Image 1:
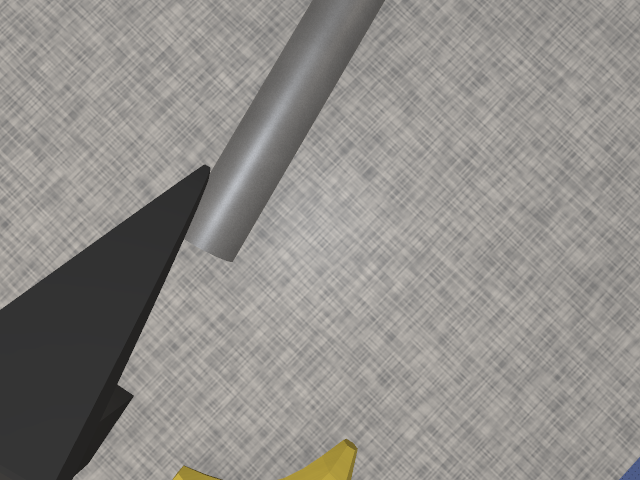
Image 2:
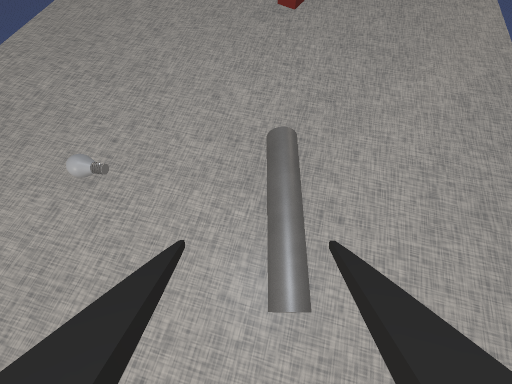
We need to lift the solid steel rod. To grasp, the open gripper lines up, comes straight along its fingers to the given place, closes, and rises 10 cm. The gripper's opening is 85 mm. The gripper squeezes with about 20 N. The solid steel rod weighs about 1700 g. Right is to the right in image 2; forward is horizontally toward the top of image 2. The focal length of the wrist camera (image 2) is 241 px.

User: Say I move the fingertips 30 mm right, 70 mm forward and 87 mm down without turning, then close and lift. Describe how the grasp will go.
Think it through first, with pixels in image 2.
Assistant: Open fingertips: (244, 199) and (326, 199)
Their height above the table: 30 mm
Way in: clear.
The fingers overlap it by 13 mm from their tips.
They meet a corner or a slope.
That's too steep for friction to hold.
Answer: It slips out of the fingers as they lift.

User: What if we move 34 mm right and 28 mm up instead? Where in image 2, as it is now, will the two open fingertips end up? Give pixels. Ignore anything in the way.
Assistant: (239, 228) and (414, 228)

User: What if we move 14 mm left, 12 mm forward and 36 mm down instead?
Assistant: (180, 240) and (294, 240)
